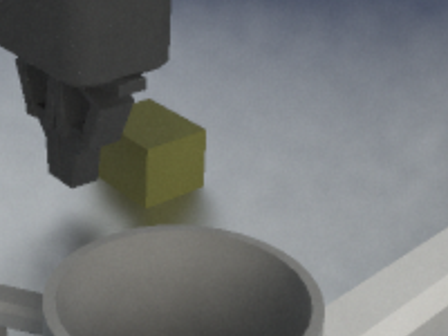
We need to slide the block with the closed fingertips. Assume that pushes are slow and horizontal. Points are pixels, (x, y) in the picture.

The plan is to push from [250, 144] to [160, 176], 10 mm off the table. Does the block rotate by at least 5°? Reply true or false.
true
